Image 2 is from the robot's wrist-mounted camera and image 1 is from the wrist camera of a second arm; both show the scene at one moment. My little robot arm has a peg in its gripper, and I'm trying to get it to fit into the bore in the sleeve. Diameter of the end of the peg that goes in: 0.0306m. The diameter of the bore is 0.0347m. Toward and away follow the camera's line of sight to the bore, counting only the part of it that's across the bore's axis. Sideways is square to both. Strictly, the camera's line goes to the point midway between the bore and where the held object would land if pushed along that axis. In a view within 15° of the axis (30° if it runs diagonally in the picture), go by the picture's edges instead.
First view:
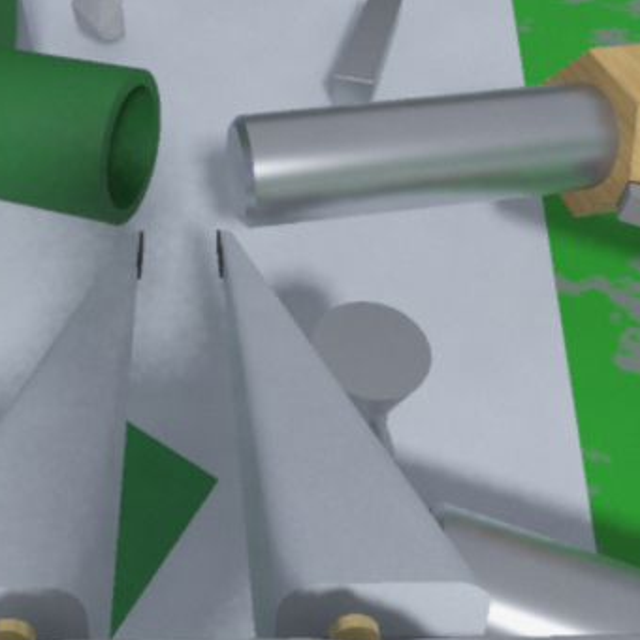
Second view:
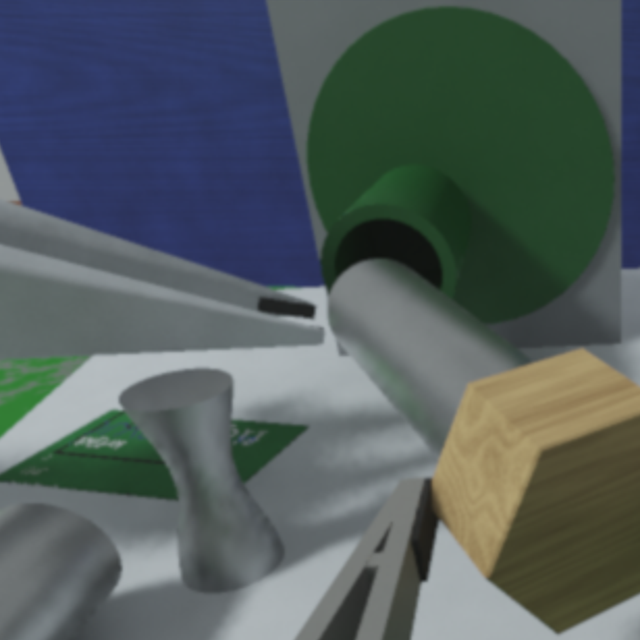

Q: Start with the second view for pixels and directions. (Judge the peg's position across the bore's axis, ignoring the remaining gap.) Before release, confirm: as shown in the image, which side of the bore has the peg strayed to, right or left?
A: Right
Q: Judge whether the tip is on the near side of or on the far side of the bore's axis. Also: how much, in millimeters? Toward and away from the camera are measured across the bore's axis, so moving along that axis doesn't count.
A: 2 mm to the far side
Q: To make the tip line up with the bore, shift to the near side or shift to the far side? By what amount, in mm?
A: 2 mm to the near side
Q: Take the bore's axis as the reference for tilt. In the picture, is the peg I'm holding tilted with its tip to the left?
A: Yes
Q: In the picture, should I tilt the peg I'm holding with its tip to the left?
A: No
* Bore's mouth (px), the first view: (133, 148)
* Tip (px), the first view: (235, 172)
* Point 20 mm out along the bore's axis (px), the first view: (202, 160)
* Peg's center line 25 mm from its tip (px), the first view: (326, 163)
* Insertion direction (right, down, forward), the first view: [-0.95, -0.19, 0.26]
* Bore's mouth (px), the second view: (389, 272)
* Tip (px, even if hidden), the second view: (377, 308)
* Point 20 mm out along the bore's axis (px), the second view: (378, 290)
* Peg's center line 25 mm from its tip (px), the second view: (407, 336)
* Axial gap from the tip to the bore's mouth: 29 mm
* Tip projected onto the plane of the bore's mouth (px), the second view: (393, 280)
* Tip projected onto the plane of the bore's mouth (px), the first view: (135, 154)
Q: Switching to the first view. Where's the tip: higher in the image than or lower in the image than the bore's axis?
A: Lower
